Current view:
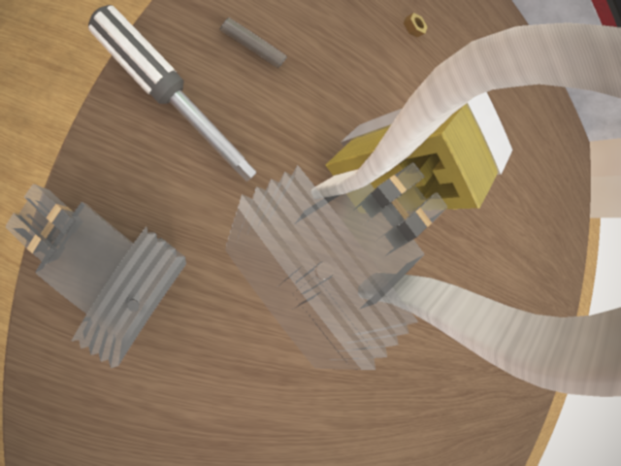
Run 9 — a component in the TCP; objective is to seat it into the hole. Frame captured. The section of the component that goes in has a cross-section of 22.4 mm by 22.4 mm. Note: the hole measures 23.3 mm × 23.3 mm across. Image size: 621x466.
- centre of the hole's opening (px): (428,178)
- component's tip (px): (415,196)
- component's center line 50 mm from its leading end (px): (335,260)
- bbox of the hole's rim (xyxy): [398, 153, 459, 199]
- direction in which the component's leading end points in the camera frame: [0.72, -0.49, 0.49]
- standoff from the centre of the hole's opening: 12.8 mm
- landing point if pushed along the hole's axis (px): (428,178)
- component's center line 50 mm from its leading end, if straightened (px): (344,286)
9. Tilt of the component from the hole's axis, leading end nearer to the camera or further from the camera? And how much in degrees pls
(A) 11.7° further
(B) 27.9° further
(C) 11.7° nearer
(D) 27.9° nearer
A
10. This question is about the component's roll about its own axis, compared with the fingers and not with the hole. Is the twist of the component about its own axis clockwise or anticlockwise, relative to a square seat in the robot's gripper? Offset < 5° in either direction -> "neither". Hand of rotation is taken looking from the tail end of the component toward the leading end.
anticlockwise
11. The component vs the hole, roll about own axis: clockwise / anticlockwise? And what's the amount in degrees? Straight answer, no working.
anticlockwise, 23.0°
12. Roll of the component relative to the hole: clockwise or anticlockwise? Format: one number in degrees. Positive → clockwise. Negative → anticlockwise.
-23.0
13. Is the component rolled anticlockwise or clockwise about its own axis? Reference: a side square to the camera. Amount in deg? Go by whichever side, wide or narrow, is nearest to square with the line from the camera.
clockwise, 1.1°
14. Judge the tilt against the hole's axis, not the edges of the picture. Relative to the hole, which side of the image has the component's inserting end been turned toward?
Right
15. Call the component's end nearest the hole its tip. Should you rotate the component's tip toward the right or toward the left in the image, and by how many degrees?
Toward the left, 8.9°
